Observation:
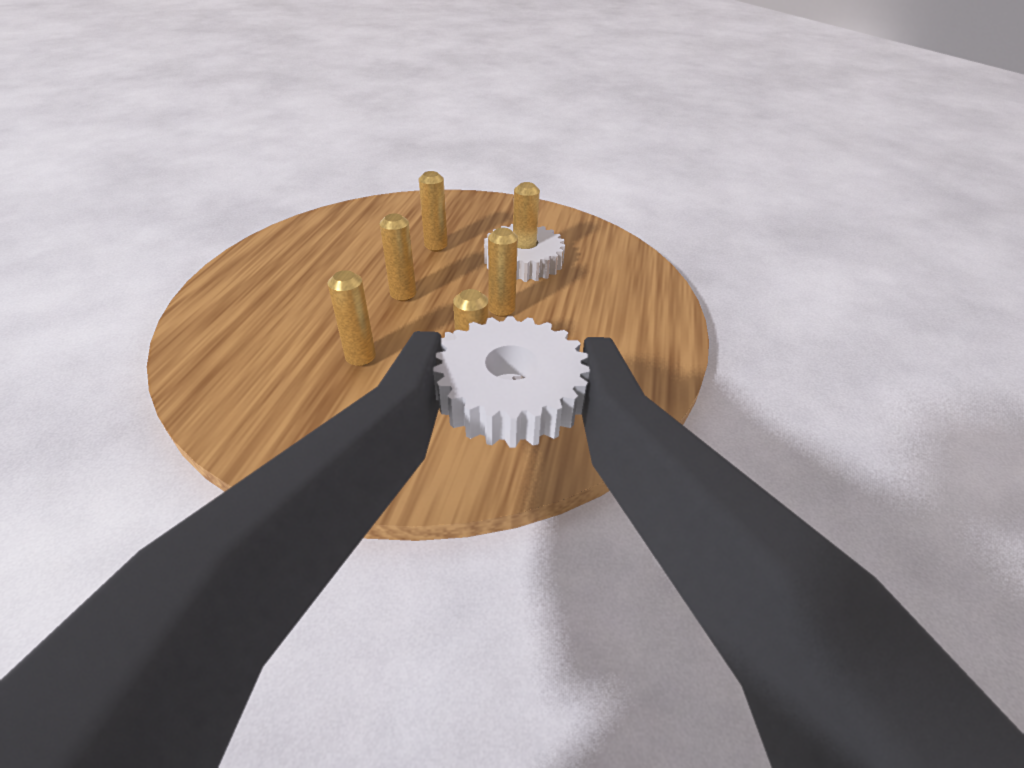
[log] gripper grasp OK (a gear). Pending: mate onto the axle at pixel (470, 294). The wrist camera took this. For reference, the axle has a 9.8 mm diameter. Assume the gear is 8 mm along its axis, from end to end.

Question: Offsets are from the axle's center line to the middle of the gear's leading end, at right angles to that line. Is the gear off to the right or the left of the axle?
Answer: It's off to the right.
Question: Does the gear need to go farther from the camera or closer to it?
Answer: Farther from the camera, by 42.1 mm.
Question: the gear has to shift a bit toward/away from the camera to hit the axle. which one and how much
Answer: away, 42.1 mm
